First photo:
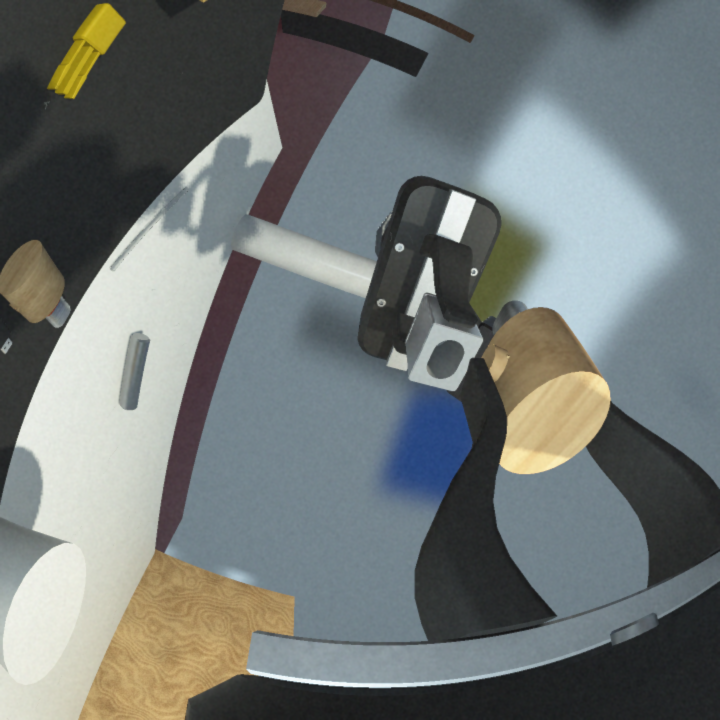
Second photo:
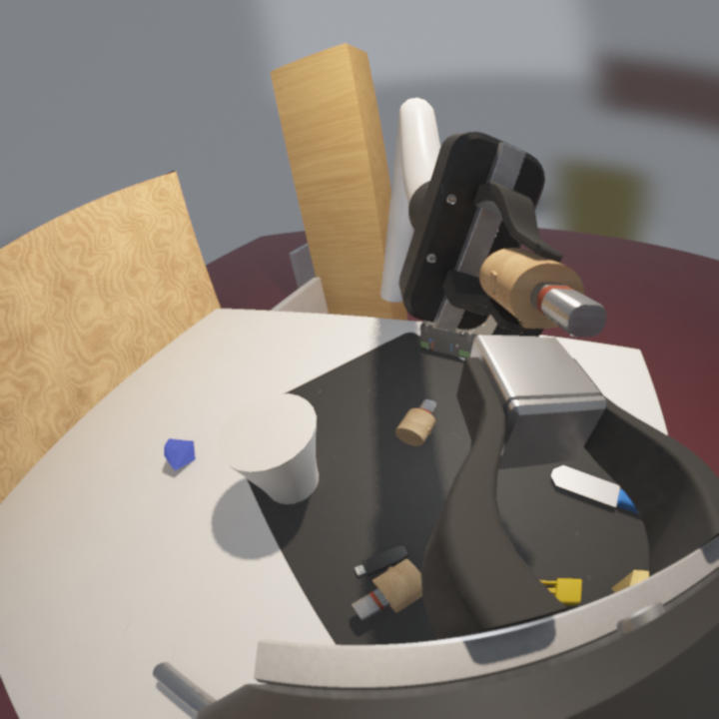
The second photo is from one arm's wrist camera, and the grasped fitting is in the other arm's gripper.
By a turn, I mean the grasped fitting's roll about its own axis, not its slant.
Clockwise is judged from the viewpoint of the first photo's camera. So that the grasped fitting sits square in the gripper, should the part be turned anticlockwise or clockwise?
Anticlockwise
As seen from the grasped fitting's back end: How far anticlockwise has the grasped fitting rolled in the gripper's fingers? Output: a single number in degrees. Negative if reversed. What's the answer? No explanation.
-16
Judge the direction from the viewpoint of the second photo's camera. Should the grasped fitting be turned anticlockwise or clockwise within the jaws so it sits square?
Clockwise
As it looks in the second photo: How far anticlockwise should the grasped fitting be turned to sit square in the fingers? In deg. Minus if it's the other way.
-16
